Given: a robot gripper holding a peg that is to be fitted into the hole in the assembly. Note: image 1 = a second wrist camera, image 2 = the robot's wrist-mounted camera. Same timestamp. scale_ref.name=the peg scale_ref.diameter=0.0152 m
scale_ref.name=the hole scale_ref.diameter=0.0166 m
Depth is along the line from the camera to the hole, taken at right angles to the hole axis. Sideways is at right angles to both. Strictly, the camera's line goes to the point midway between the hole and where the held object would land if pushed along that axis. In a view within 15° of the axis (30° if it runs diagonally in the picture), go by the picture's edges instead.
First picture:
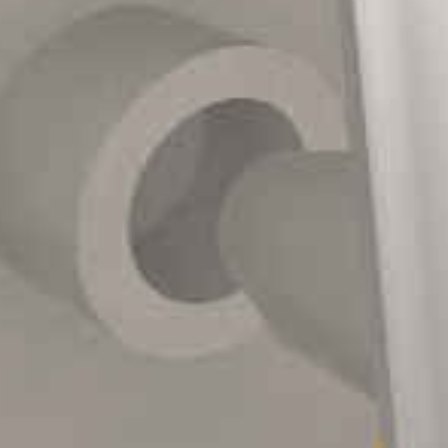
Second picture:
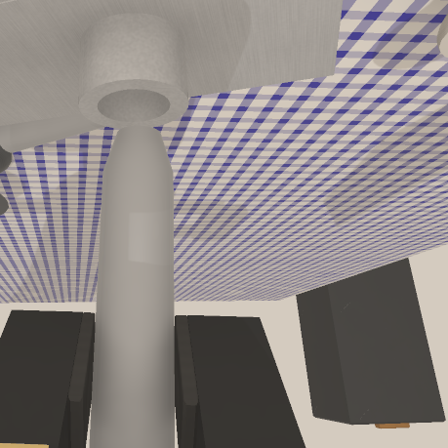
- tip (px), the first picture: [271, 213]
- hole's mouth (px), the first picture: [222, 200]
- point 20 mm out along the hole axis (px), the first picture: [377, 276]
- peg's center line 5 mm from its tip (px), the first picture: [311, 234]
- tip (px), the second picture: [138, 134]
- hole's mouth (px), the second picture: [133, 106]
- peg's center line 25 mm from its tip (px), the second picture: [136, 247]
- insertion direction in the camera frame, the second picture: [-0.02, -0.91, 0.40]
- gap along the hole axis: 7.0 mm
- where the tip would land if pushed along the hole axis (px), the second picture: [138, 106]
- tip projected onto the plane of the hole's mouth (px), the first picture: [220, 189]
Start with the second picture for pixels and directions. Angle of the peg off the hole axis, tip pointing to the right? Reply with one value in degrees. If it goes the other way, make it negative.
3
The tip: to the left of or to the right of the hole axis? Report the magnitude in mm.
1.0 mm right
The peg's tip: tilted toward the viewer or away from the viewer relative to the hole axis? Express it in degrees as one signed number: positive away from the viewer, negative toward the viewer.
-1
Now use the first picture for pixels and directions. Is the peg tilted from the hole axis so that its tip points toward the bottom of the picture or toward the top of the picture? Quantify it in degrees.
1° up
